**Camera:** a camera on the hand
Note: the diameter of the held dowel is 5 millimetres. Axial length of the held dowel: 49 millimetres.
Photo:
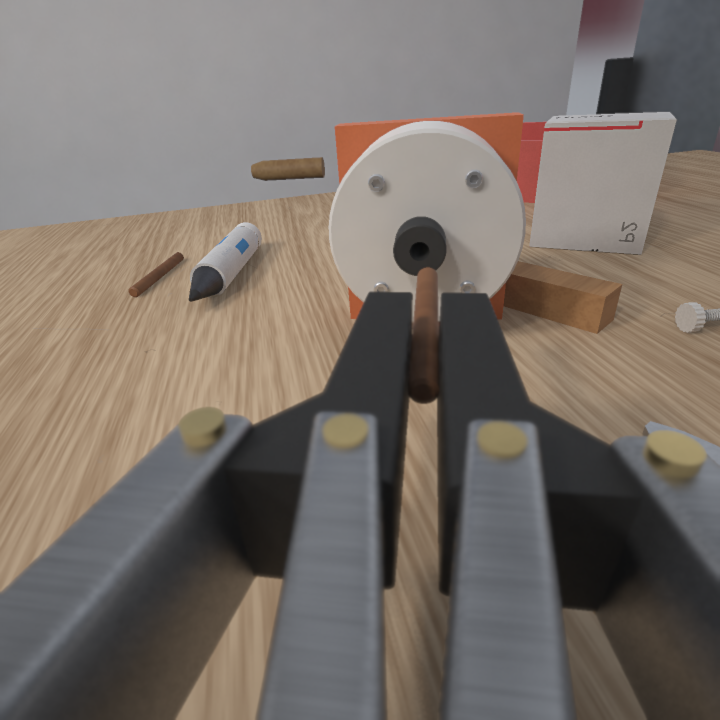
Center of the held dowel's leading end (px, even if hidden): (427, 276)
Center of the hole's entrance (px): (419, 251)
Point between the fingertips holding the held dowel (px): (425, 336)
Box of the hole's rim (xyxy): [409, 241, 429, 260]
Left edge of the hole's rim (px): (409, 251)
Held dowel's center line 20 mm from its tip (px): (426, 311)
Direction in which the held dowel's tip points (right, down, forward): [0.14, -0.52, 0.84]
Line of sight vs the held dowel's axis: 21 degrees
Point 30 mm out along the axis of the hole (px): (415, 296)
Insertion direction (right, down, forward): [0.14, -0.52, 0.84]
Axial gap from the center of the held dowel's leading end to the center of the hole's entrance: 14.3 mm
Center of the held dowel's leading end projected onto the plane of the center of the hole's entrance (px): (428, 256)
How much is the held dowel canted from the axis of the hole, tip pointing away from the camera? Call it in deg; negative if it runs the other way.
0
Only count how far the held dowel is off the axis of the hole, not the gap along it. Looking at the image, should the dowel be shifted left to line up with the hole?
Yes
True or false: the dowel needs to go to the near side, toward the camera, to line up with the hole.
True
